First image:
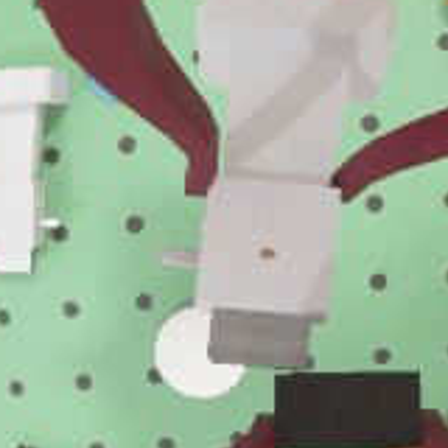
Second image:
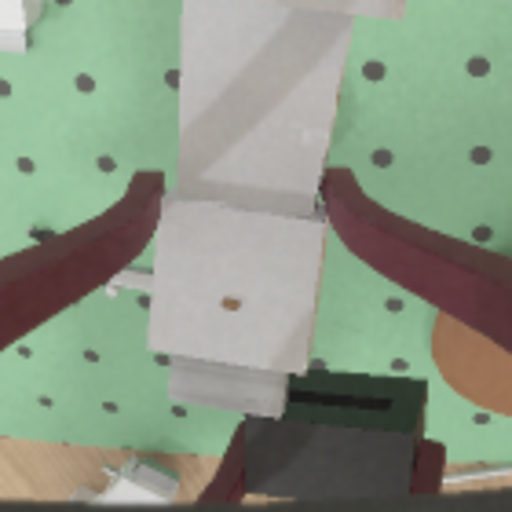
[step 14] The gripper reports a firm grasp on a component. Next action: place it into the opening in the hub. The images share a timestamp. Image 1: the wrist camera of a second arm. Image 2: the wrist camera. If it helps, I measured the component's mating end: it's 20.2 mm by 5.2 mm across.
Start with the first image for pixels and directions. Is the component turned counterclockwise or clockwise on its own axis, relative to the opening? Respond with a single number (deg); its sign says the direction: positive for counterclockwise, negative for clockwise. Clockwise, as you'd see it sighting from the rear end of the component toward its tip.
+7
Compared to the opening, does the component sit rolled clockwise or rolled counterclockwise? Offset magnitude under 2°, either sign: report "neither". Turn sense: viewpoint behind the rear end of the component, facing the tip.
Counterclockwise
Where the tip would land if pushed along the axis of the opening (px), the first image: [256, 373]
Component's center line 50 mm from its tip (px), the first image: [281, 138]
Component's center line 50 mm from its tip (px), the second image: [257, 123]
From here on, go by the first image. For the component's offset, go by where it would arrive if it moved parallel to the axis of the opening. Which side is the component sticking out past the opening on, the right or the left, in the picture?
left
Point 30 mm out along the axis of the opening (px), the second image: [340, 242]
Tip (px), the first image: [256, 366]
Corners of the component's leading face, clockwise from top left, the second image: [177, 389], [282, 407], [278, 418], [170, 400]
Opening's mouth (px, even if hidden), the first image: [342, 376]
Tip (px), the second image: [226, 403]
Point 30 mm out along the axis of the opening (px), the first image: [339, 243]
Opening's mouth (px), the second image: [335, 400]
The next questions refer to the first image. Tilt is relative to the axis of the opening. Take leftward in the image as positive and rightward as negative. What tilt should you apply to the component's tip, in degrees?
-6°
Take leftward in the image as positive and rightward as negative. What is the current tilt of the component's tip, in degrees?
6°
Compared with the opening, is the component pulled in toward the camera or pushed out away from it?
Pulled in
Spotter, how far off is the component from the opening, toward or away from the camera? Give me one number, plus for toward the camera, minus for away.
+10 mm
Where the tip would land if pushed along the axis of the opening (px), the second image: [226, 412]
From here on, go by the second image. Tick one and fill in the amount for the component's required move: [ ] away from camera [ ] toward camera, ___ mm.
Away from camera, 6 mm
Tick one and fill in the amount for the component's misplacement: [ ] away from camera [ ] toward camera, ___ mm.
Toward camera, 6 mm
